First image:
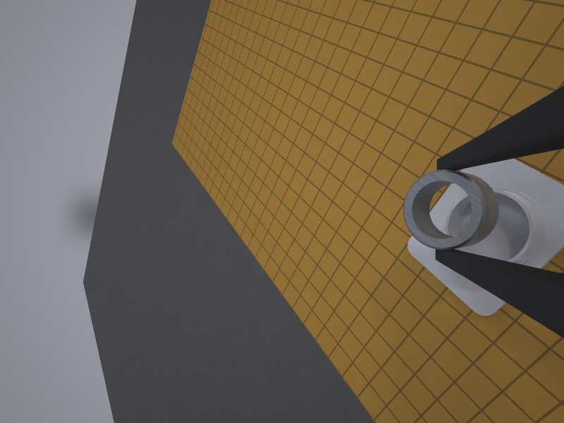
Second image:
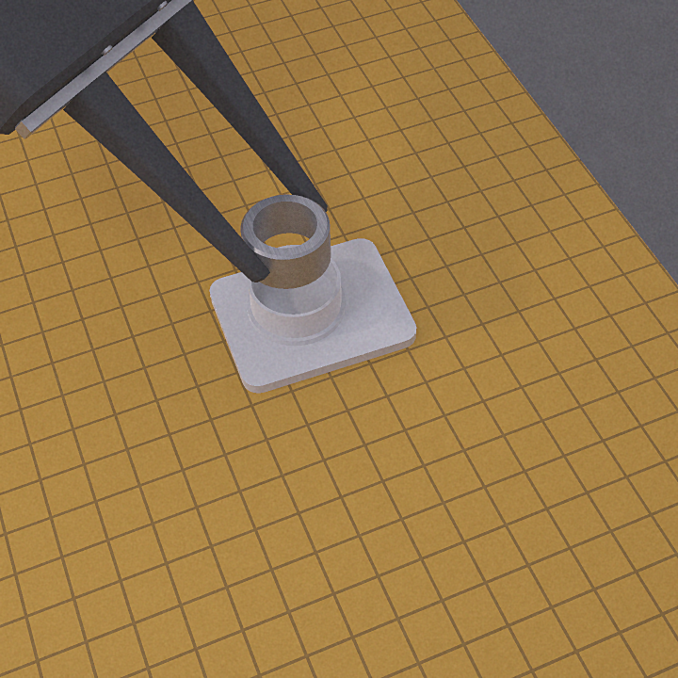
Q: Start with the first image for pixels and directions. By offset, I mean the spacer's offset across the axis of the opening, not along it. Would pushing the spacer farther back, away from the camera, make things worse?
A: Yes
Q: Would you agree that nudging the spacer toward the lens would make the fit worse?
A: No
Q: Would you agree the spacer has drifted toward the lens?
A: No
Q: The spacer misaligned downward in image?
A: No
